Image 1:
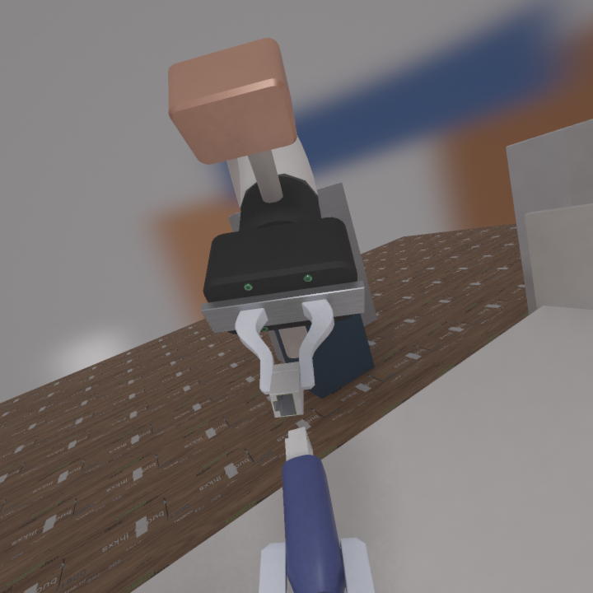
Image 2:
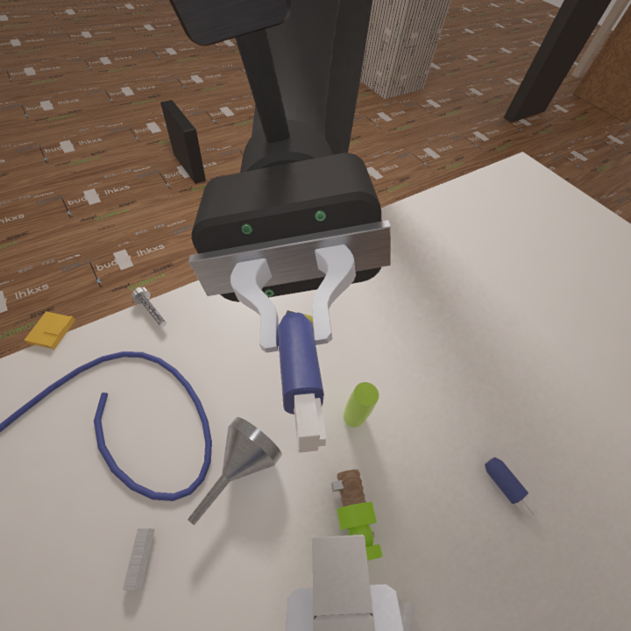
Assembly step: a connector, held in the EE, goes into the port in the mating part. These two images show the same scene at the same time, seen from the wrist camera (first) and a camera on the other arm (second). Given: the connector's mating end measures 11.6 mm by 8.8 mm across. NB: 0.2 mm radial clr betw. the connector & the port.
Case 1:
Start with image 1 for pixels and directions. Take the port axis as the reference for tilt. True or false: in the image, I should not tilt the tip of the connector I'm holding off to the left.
True
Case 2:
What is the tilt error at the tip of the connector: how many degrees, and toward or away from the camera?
2° away from the camera
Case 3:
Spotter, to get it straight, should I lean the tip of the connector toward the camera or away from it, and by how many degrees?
Toward the camera, 2°
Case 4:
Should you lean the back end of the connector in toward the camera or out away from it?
away
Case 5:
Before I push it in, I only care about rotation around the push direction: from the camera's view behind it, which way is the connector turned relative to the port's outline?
Counterclockwise
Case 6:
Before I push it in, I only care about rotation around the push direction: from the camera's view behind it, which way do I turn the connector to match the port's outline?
Clockwise
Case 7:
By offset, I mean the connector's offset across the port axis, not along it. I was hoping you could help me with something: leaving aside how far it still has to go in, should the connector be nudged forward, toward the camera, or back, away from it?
back
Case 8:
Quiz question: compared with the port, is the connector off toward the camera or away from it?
Toward it
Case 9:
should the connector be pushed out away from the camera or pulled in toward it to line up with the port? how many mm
pushed out away from the camera, 6.5 mm
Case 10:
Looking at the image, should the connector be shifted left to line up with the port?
Yes
